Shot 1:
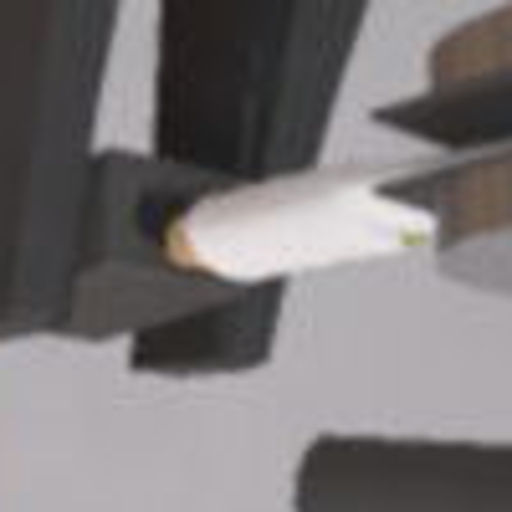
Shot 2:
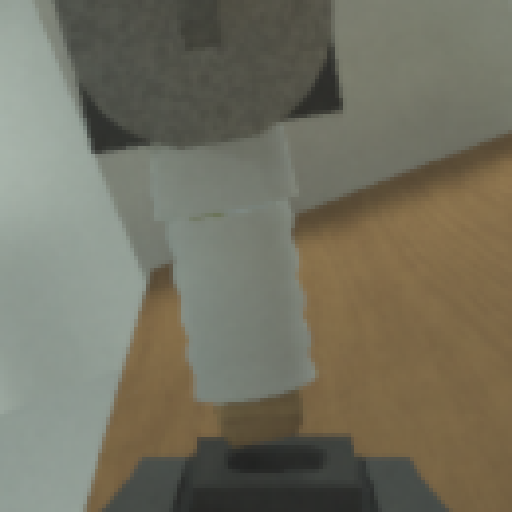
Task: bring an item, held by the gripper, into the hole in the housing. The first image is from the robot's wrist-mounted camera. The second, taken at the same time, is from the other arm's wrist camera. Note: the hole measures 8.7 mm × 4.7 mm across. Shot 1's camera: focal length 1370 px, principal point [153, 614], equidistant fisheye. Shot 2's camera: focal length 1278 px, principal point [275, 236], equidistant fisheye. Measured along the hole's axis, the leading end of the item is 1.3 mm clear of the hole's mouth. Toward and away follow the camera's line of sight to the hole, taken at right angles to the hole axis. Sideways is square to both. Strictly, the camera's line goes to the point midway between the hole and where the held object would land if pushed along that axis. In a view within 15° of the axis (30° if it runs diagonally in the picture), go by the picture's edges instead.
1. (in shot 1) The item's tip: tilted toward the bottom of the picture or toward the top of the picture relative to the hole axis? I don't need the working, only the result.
Up

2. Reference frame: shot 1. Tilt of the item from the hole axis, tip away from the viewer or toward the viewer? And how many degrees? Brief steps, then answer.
If it were straight, the item would be seen about 36° from end-on
It's seen about 43° from end-on
Its tail end leans 43 - 36 = 7° away from the viewer, so its tip points toward the viewer
So: 7° toward

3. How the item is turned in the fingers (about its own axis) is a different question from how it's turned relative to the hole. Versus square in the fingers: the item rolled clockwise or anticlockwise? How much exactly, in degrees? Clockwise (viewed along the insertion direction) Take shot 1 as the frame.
4° anticlockwise

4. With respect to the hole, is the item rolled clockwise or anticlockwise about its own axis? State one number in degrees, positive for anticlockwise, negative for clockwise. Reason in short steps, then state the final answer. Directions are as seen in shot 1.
Across its tip, its midline runs from [198, 227] to [199, 265]
Matched to the hole, that would run from [200, 227] to [198, 264]
So it's rolled about 7° anticlockwise
So: 7
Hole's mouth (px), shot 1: [181, 219]
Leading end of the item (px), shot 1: [199, 246]
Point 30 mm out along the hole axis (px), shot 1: [411, 125]
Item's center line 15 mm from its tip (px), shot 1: [325, 216]
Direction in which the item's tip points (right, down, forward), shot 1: [-0.64, -0.04, 0.77]
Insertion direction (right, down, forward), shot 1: [-0.52, -0.01, 0.85]
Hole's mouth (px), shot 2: [276, 458]
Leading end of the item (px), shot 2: [263, 434]
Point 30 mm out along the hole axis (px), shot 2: [276, 136]
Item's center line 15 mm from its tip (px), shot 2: [238, 282]
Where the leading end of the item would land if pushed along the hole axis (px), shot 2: [263, 447]
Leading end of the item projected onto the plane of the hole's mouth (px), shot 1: [191, 249]
